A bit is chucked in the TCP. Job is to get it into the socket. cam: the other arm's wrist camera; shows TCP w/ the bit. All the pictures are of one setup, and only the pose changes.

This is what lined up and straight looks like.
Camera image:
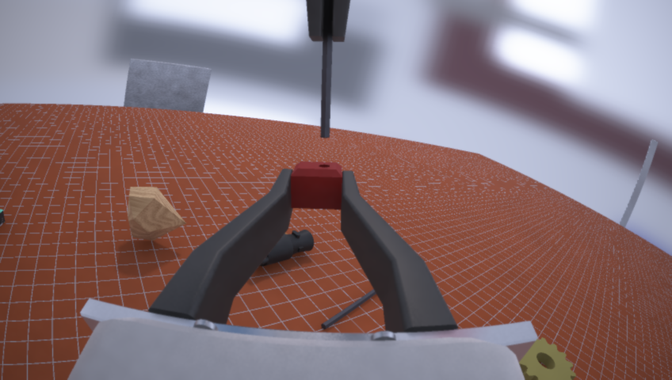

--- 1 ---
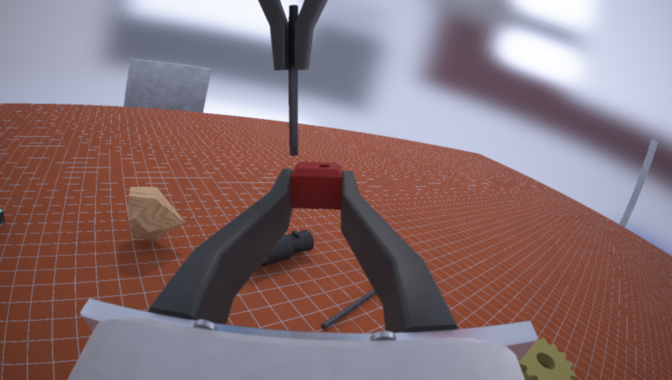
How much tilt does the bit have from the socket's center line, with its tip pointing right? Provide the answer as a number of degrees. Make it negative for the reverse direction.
1

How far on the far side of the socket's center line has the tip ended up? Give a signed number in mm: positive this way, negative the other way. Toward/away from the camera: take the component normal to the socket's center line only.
17.7

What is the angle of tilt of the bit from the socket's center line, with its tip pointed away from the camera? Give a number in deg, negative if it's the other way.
2
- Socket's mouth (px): (324, 165)
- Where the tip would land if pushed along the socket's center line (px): (294, 155)

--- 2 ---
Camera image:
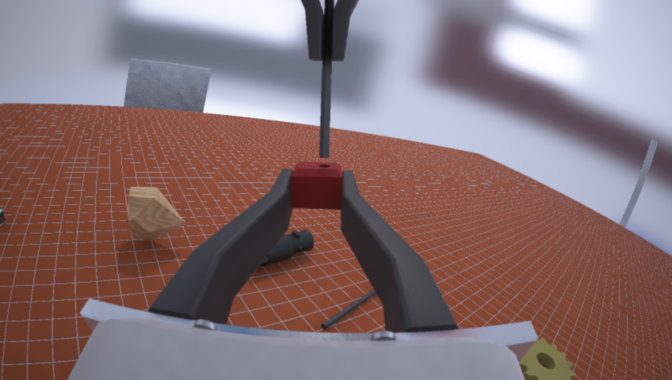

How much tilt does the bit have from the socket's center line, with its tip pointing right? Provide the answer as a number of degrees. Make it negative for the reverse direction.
0

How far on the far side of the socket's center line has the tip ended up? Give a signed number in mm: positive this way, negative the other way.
-2.4

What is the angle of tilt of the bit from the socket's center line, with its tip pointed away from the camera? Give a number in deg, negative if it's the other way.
-8
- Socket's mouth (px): (324, 165)
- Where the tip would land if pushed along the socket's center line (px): (323, 167)

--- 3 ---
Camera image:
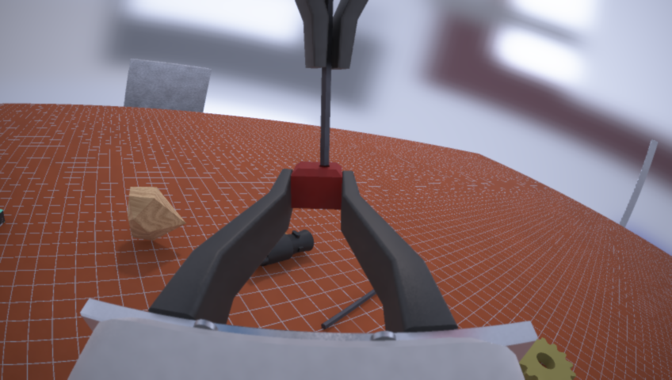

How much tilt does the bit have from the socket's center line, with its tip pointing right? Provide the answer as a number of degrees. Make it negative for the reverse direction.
0

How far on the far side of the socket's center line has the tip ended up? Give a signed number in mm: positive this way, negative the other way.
0.1

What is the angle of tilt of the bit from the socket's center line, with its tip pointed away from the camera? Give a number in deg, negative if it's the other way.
0
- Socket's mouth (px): (324, 165)
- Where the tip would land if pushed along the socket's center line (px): (324, 165)

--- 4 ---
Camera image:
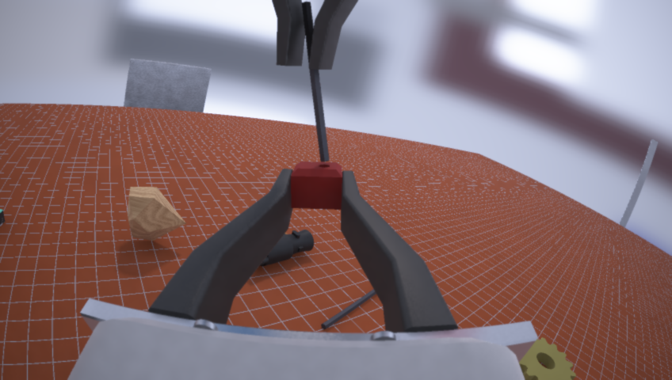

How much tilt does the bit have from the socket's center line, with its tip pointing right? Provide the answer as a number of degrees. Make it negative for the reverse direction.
8

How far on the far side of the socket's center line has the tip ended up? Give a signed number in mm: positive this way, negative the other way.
2.9

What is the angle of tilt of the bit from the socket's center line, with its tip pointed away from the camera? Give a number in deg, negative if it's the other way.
-6
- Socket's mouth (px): (324, 165)
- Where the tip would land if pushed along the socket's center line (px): (325, 164)

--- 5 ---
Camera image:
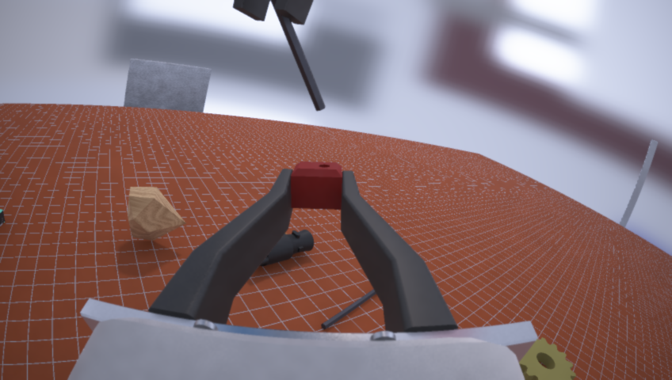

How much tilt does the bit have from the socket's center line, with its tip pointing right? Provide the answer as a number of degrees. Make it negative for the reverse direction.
22

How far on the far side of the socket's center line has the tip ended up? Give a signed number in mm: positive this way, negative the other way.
-1.1

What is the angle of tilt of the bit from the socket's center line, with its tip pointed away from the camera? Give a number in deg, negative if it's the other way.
10
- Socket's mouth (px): (324, 165)
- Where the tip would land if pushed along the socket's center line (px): (319, 166)

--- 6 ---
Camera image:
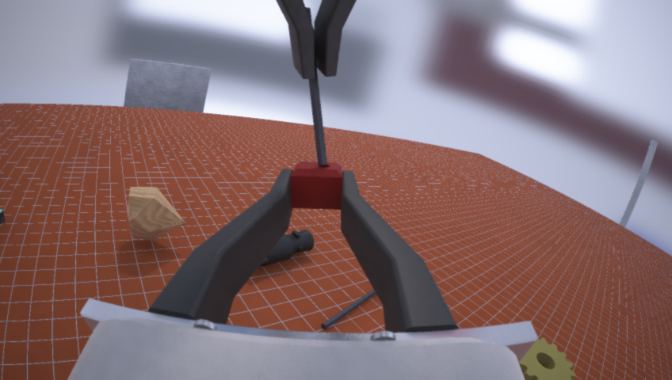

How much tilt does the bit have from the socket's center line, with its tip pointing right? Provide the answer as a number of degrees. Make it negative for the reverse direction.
8

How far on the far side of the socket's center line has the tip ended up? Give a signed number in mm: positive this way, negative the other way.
-0.9

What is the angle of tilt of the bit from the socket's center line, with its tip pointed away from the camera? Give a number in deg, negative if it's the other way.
-13
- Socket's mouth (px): (324, 165)
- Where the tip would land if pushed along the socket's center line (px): (322, 166)
